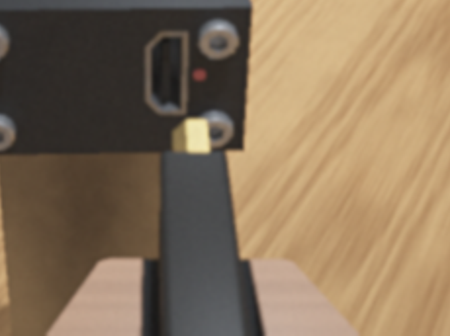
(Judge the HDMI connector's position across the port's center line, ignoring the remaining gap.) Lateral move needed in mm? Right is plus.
-2 mm

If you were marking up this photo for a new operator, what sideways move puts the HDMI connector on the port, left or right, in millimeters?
Left, 2 mm

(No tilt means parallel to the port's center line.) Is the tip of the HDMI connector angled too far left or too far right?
Too far right

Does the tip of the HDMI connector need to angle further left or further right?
Further left

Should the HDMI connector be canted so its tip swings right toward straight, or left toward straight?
Left
